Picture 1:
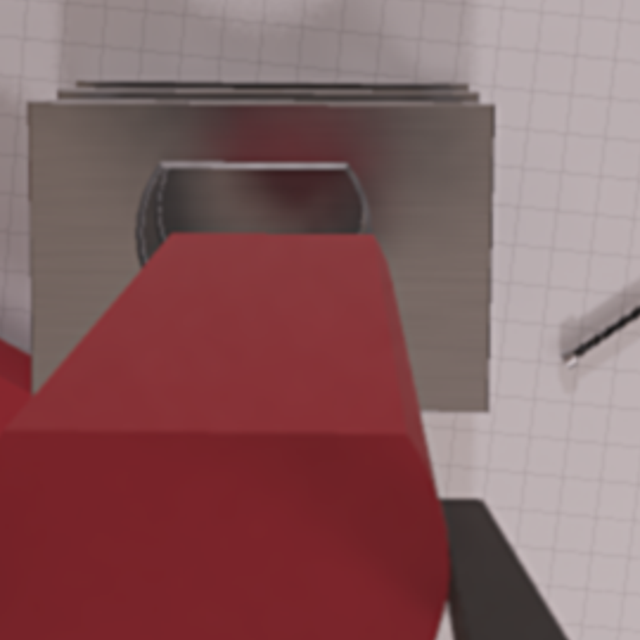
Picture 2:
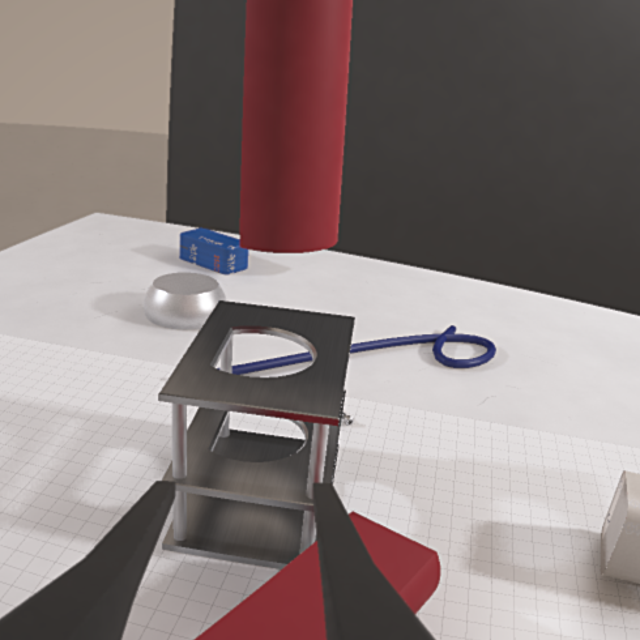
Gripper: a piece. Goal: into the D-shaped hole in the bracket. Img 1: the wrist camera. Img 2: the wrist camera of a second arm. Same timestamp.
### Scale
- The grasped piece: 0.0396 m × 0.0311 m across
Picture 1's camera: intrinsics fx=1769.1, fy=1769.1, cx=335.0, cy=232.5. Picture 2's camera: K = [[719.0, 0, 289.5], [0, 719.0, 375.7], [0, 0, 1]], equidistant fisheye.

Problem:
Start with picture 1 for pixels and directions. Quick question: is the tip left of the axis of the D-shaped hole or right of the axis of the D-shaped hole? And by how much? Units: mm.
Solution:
4.8 mm right
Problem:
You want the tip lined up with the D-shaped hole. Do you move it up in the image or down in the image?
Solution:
Up
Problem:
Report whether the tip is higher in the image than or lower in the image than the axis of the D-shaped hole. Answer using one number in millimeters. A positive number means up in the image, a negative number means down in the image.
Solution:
-5.1
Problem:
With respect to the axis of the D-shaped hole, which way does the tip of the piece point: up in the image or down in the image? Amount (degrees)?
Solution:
2° down
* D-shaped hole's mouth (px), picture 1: (253, 235)
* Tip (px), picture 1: (272, 303)
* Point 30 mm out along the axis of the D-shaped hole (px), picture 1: (246, 260)
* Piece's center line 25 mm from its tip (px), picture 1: (265, 328)
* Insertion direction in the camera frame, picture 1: [0.00, -0.14, 0.99]
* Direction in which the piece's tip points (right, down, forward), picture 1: [0.00, -0.11, 0.99]
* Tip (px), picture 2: (280, 236)
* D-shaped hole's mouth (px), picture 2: (256, 349)
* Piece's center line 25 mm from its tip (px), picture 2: (283, 166)
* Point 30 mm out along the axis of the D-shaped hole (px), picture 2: (261, 271)
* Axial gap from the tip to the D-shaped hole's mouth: 42.1 mm
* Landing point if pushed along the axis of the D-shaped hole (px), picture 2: (272, 345)
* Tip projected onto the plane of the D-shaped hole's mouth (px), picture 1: (279, 262)
